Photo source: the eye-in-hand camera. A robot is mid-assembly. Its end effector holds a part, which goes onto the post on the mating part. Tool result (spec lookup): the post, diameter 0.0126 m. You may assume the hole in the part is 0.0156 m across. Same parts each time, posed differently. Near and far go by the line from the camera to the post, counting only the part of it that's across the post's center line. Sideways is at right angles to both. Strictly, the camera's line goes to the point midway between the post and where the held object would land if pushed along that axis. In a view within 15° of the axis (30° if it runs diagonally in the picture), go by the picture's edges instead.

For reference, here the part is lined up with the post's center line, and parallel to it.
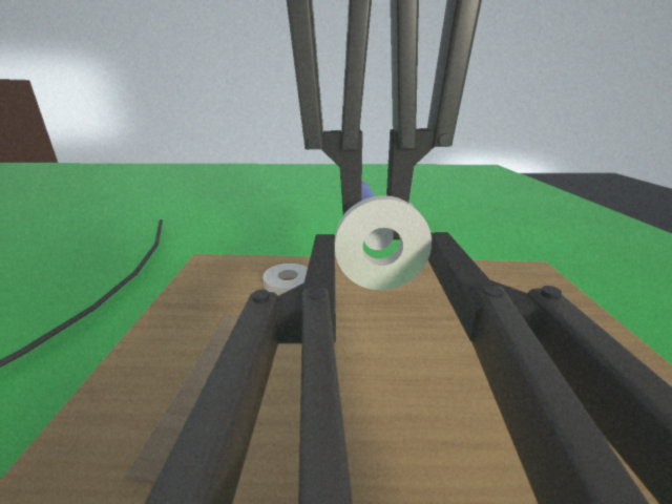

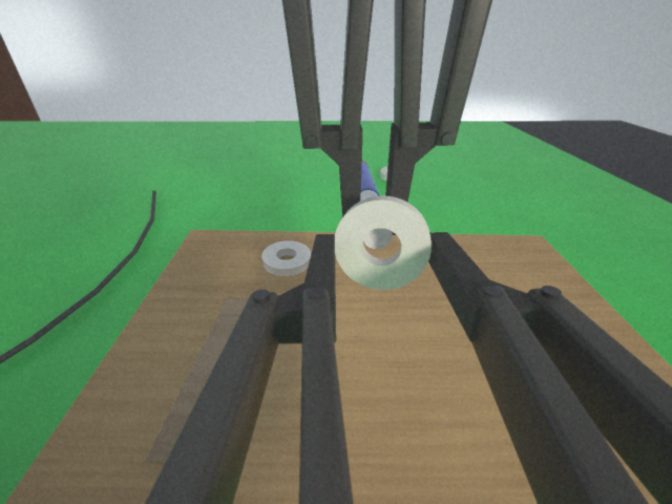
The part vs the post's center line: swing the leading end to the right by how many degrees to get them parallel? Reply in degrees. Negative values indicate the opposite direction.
-10
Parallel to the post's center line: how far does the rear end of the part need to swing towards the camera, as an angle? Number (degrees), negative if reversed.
-10
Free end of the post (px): [377, 236]
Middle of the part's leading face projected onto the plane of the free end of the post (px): [379, 233]
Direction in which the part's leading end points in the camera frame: [0.22, -0.38, 0.90]

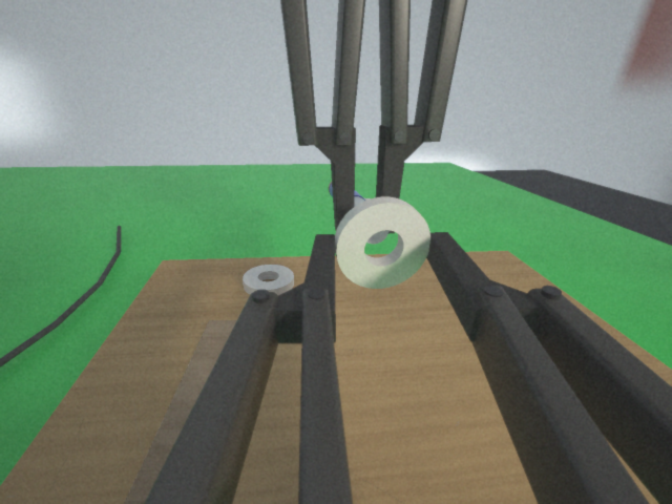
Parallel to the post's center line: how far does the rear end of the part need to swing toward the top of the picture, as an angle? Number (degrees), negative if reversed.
7
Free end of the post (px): [374, 230]
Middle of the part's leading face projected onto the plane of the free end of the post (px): [373, 233]
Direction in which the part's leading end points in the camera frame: [-0.13, -0.46, 0.88]

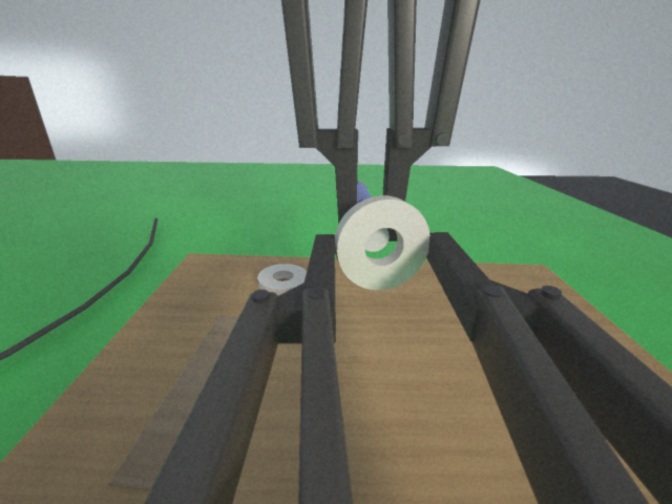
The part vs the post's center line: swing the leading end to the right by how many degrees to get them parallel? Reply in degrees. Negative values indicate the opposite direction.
9
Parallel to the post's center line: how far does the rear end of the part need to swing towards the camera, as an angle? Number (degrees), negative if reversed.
4
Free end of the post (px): [373, 237]
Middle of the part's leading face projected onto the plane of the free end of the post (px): [377, 238]
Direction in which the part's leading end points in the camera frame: [-0.16, -0.36, 0.92]

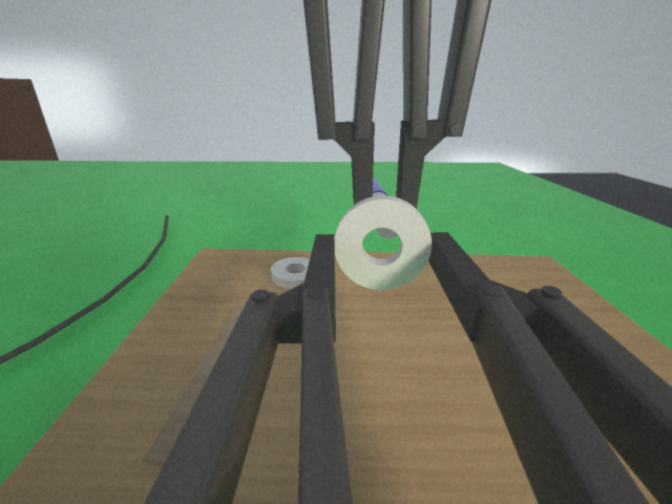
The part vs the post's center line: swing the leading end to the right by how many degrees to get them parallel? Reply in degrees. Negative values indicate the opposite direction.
-5
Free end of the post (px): [389, 224]
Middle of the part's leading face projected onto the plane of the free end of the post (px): [377, 232]
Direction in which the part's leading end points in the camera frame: [0.12, -0.35, 0.93]

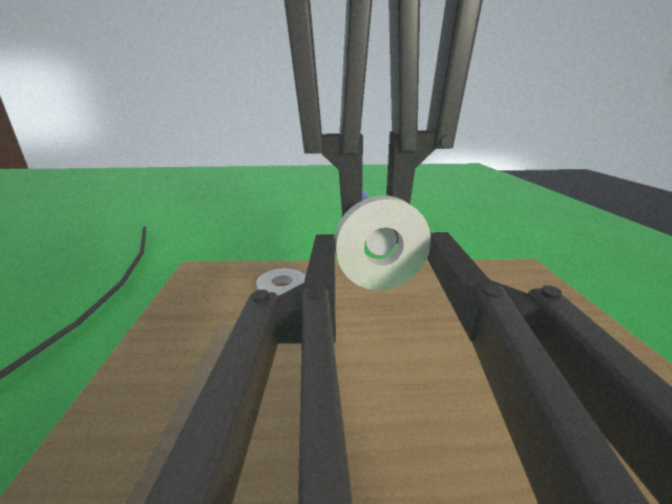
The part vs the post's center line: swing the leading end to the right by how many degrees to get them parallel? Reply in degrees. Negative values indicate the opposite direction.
3
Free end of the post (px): [381, 240]
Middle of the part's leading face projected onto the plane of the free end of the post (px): [378, 238]
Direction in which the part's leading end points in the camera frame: [-0.10, -0.35, 0.93]

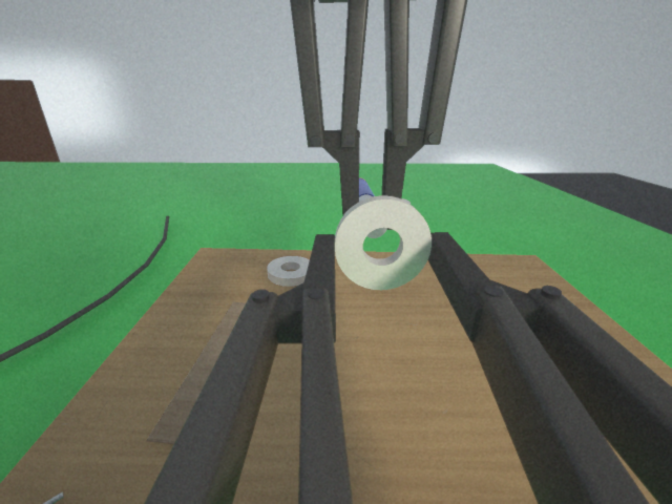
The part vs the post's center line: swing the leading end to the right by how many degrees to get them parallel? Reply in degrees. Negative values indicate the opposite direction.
0
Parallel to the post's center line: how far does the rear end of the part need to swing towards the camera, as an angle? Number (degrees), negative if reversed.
0
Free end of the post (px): [374, 225]
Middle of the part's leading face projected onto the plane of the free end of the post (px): [374, 225]
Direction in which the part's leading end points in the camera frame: [0.01, -0.35, 0.93]
